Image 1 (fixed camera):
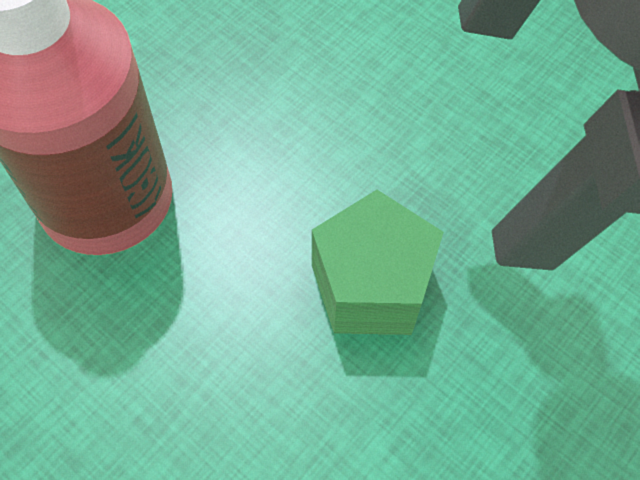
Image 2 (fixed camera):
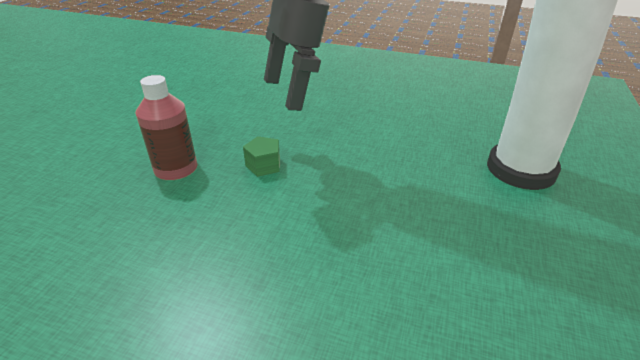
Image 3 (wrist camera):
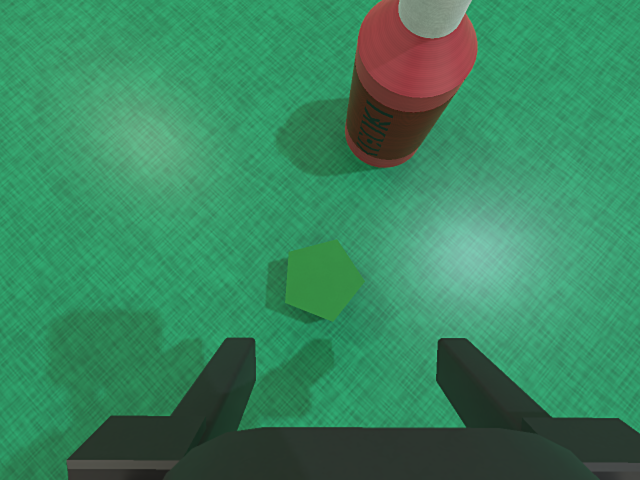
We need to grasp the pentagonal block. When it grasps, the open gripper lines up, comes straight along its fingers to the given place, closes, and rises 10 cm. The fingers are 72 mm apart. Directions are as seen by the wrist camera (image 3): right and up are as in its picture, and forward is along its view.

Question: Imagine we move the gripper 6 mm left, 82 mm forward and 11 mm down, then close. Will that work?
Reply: No.

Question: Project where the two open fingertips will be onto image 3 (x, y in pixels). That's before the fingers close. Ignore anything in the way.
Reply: (272, 329) and (382, 329)
